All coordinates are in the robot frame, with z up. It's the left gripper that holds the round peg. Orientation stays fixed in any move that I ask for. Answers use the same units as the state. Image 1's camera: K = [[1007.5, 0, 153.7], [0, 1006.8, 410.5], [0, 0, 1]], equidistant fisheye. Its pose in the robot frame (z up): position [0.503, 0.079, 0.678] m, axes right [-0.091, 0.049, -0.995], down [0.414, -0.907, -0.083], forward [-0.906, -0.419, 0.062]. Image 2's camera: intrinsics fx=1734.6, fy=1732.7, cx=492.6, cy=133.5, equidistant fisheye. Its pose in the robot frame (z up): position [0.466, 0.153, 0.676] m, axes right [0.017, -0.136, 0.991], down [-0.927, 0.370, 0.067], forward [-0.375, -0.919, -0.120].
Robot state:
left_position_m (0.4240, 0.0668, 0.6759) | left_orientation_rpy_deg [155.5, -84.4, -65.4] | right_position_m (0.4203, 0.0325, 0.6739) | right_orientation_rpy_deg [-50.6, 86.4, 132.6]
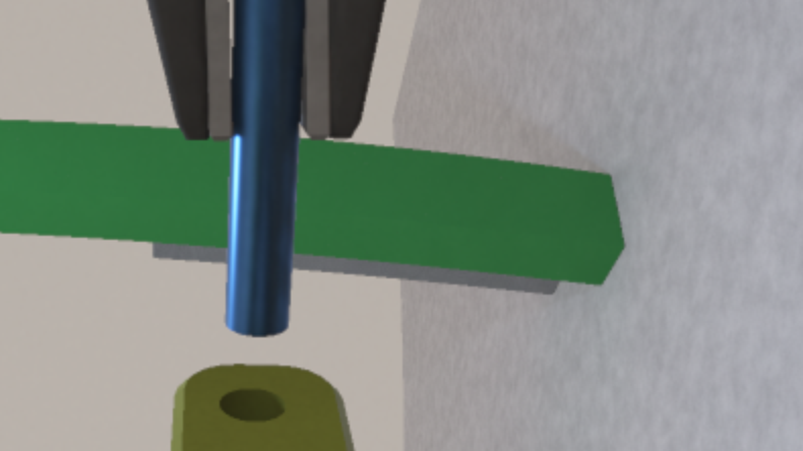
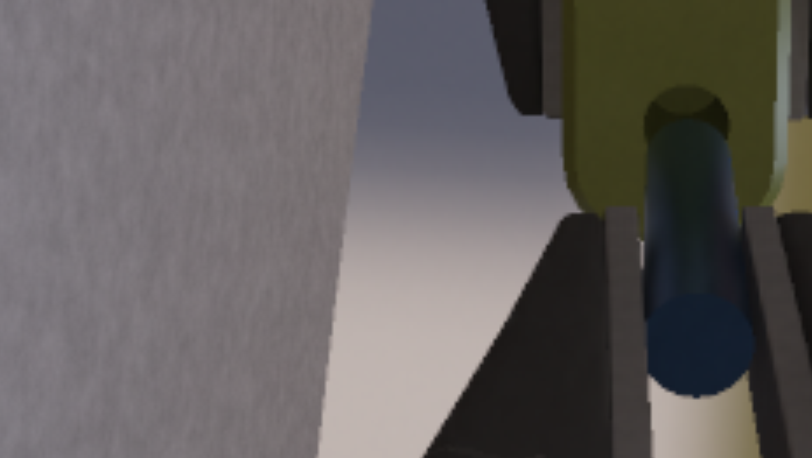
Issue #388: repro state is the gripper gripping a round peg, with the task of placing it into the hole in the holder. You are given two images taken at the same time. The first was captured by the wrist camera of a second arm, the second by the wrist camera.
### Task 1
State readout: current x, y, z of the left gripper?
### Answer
(0.4240, 0.0668, 0.6759)

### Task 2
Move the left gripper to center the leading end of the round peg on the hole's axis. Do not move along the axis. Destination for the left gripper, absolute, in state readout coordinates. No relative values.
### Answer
(0.4239, 0.0668, 0.6759)
